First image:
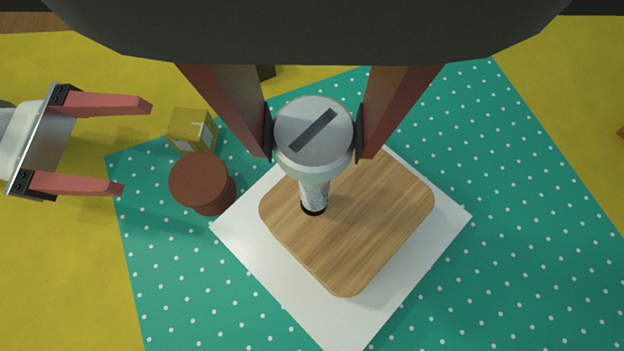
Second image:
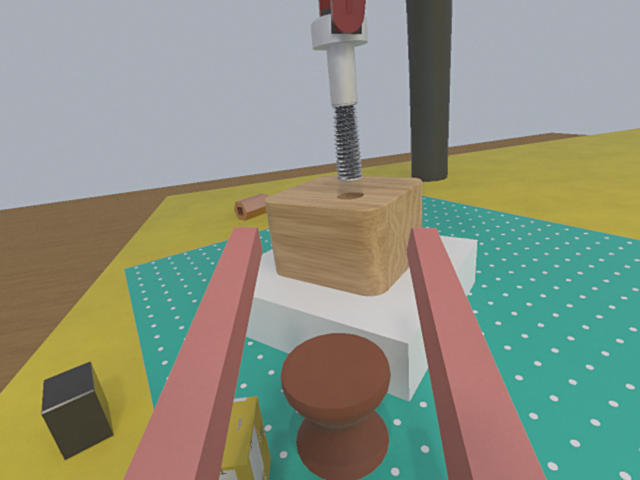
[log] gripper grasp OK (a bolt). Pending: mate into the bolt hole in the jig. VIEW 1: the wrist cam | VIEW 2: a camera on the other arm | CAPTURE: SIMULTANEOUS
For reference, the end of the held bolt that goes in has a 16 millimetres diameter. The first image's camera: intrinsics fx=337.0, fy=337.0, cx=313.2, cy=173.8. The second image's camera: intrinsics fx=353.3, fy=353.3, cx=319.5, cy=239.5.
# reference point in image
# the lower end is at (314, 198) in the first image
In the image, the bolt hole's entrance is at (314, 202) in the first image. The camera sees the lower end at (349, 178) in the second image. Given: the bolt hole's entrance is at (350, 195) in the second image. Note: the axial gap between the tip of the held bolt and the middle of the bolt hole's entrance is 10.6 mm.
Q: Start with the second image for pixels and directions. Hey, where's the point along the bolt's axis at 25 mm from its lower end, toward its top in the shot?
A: (346, 137)

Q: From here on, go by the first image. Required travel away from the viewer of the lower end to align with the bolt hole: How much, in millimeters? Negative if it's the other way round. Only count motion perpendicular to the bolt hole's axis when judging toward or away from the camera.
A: 0.6

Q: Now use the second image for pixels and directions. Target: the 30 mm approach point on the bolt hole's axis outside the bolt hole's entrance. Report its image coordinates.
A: (346, 147)

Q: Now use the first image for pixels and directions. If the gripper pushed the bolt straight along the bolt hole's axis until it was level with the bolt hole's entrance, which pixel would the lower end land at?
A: (314, 203)

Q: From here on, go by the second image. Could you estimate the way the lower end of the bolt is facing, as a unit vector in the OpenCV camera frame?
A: [0.10, 0.93, 0.36]

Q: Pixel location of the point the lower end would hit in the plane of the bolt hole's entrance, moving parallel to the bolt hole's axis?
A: (351, 195)
